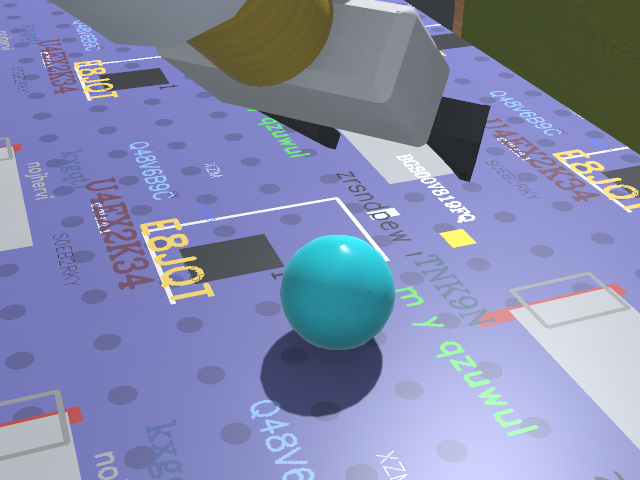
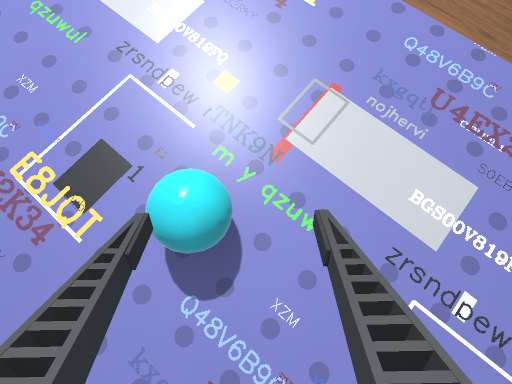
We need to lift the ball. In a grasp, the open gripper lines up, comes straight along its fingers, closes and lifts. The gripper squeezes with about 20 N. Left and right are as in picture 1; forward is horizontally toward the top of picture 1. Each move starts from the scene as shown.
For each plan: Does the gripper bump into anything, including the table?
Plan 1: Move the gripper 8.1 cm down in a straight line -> No
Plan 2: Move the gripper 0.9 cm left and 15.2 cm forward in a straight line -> No
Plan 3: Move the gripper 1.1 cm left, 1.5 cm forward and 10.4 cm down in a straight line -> Yes
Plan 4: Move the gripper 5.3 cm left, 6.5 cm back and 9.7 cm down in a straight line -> No
